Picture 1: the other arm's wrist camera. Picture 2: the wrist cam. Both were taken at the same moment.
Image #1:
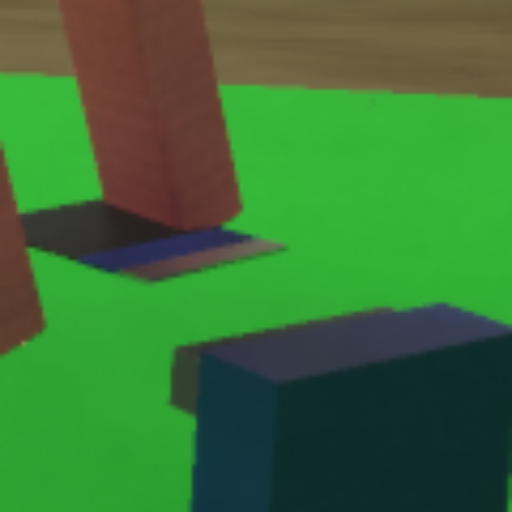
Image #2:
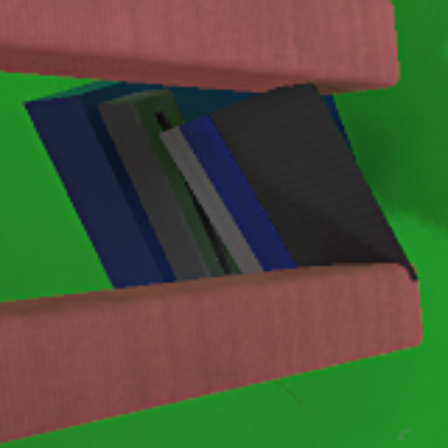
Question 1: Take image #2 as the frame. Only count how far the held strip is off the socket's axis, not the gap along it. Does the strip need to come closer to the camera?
No.
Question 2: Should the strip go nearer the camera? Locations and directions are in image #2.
No
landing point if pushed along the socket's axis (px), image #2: (159, 231)
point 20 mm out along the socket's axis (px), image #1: (159, 304)
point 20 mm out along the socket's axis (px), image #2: (307, 199)
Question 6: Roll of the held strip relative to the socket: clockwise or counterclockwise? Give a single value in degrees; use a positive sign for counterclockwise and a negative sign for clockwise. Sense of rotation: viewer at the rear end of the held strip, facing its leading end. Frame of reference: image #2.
1
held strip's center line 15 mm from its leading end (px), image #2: (293, 203)
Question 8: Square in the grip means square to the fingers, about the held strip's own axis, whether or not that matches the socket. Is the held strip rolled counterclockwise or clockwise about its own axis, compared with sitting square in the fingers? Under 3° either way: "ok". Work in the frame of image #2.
counterclockwise
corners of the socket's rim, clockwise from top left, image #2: (156, 115), (163, 112), (241, 292), (235, 295)
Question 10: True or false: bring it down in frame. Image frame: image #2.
False
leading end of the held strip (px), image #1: (219, 264)
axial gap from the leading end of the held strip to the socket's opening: 10.9 mm
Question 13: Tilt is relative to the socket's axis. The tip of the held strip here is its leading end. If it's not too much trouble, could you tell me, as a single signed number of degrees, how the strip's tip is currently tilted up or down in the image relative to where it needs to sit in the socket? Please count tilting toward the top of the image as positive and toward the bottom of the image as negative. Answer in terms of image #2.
-9°
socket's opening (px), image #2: (200, 207)
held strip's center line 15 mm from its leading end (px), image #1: (119, 234)
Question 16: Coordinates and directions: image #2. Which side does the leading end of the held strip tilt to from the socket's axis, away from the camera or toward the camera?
away
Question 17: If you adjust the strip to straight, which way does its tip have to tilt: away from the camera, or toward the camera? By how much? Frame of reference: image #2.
Toward the camera, 4 degrees
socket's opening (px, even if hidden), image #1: (280, 353)
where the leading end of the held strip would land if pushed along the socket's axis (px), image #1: (288, 289)
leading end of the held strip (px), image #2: (217, 227)
